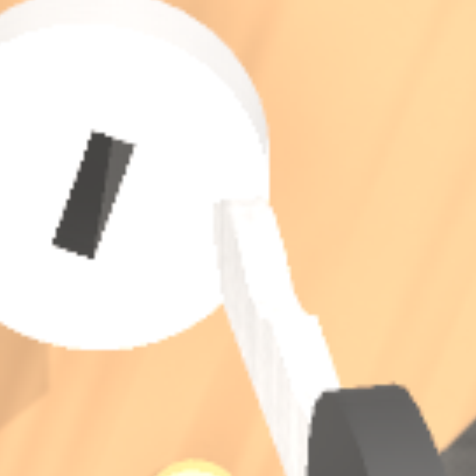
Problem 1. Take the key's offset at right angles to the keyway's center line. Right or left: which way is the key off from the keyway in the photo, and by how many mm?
Right, 9.0 mm
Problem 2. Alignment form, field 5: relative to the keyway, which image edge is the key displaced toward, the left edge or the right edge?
Right edge
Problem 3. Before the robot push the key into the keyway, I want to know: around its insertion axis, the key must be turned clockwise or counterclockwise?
Clockwise
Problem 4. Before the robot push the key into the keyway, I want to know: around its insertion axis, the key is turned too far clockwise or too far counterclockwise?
Too far counterclockwise
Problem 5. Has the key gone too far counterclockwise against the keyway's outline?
Yes
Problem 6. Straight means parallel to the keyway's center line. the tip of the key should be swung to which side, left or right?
right
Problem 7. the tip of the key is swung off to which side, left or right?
left
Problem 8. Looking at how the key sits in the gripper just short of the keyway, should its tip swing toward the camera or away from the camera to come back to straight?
Its tip should swing 3° away from the camera.
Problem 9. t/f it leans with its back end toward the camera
false
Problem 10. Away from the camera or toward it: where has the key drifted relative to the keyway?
Toward it
